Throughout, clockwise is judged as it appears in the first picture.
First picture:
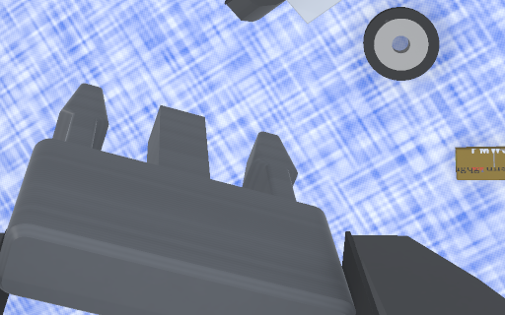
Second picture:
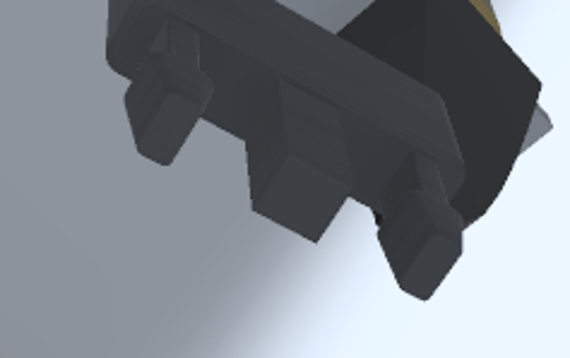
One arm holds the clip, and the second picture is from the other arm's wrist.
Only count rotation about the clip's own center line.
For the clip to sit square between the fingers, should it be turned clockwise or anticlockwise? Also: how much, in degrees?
17° anticlockwise
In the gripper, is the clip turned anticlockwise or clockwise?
Clockwise
